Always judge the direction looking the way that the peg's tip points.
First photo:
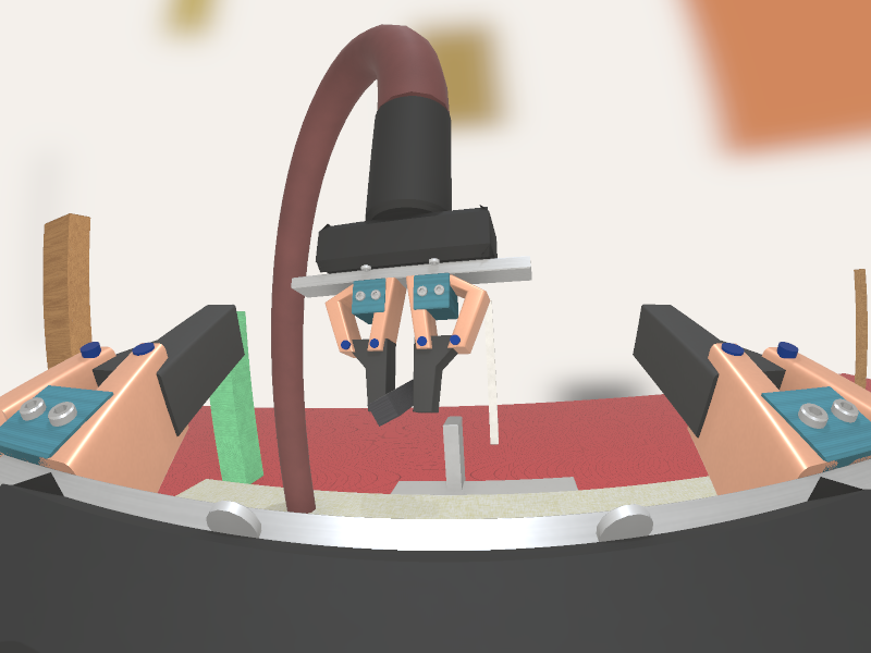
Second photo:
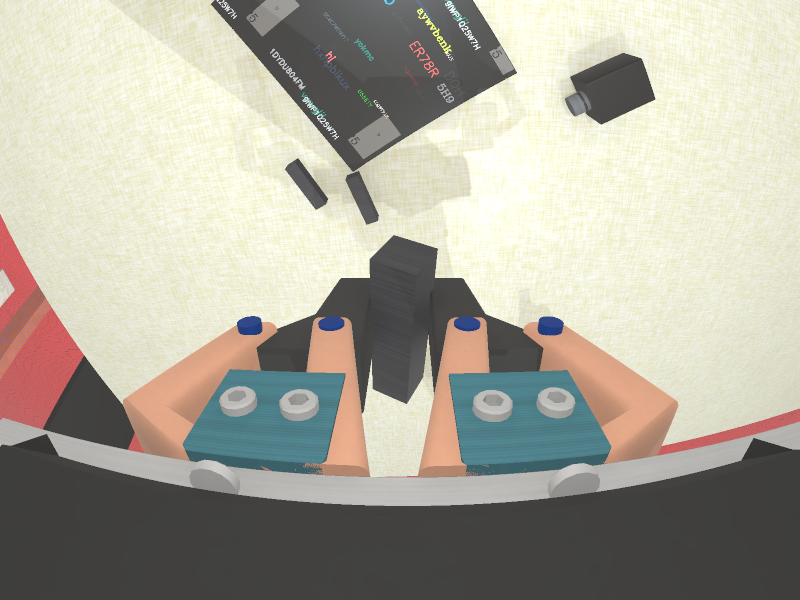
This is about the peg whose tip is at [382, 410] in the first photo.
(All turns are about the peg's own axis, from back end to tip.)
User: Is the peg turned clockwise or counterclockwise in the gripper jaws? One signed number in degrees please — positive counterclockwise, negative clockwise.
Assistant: -26
